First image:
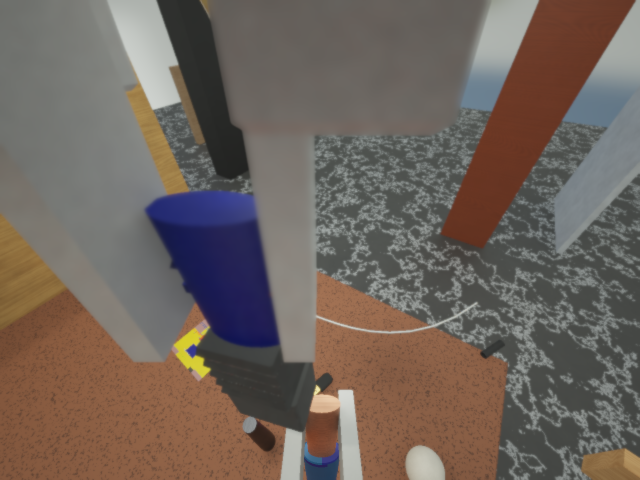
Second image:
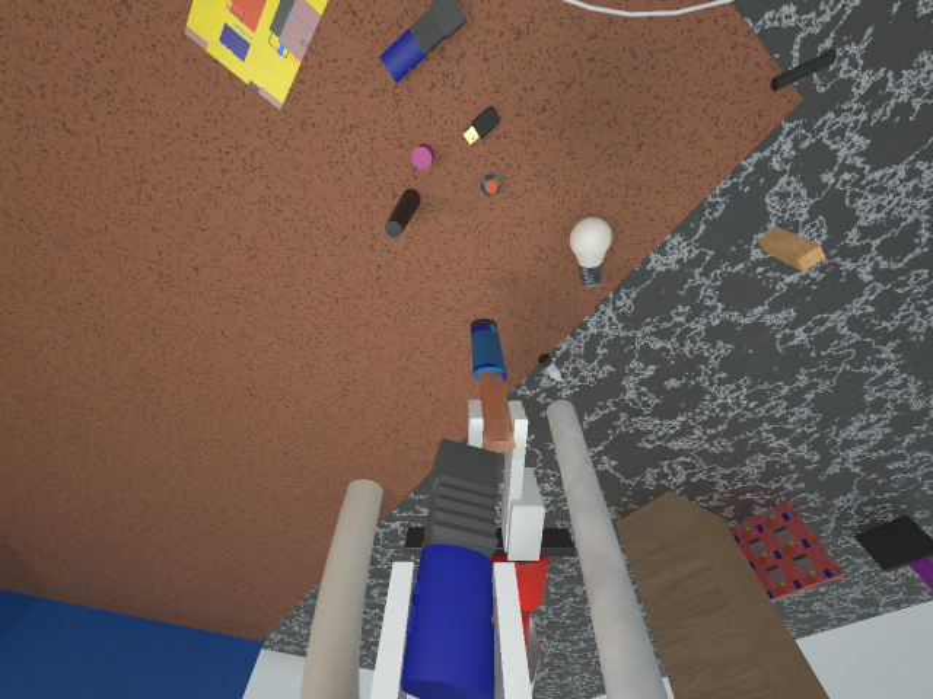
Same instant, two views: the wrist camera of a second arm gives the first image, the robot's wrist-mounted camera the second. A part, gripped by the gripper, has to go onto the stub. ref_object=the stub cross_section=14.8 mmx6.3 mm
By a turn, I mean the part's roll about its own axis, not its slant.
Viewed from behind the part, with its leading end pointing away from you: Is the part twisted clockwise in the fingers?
yes
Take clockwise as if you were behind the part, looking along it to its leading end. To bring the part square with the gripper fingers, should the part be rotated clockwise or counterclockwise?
counterclockwise
